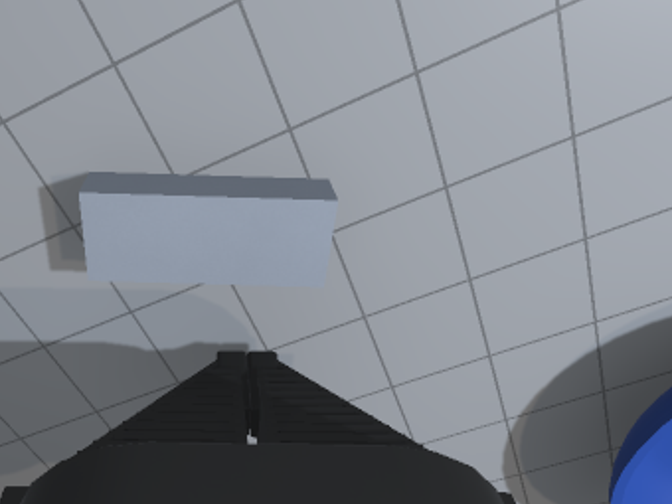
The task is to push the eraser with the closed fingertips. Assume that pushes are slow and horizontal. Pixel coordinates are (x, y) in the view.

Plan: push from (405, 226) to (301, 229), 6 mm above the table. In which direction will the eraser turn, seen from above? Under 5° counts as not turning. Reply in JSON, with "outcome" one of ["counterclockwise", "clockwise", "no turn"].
{"outcome": "no turn"}
